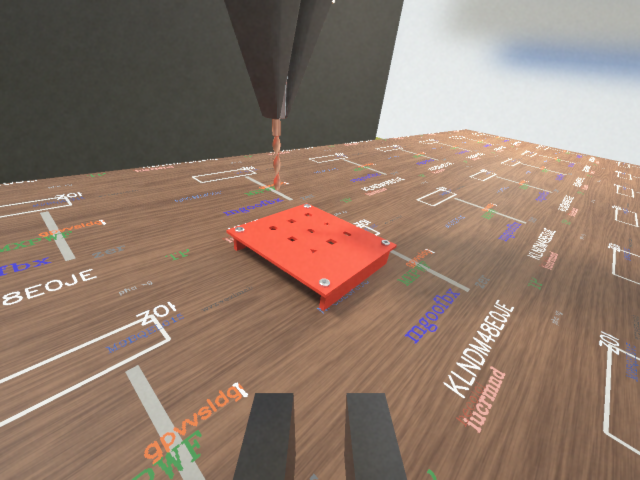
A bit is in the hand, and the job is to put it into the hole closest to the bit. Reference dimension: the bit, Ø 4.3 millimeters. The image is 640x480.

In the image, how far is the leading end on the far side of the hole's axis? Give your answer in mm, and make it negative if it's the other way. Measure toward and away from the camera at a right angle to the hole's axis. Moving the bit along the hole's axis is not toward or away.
0.1

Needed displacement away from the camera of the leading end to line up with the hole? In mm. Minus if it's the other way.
-0.1

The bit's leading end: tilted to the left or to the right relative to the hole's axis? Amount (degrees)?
right, 3°
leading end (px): (277, 189)
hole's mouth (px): (273, 228)
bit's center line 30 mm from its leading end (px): (276, 136)
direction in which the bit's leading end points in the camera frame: [-0.06, 0.87, 0.49]
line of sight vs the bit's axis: 70°

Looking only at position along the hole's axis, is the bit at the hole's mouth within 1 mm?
no
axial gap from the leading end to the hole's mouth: 26.0 mm
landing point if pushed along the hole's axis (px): (275, 228)
